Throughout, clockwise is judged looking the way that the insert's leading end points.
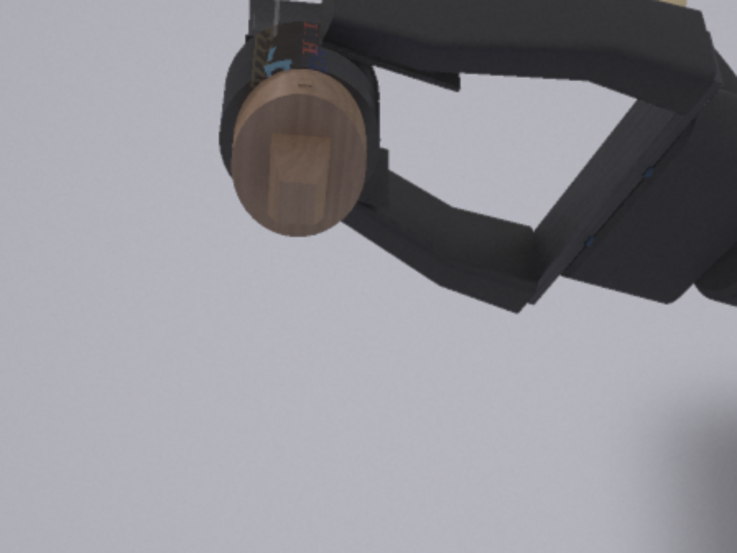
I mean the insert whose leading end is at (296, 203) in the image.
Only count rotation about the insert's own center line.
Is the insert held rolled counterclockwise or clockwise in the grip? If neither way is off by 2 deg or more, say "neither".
Clockwise
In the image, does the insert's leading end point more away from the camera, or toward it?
Toward
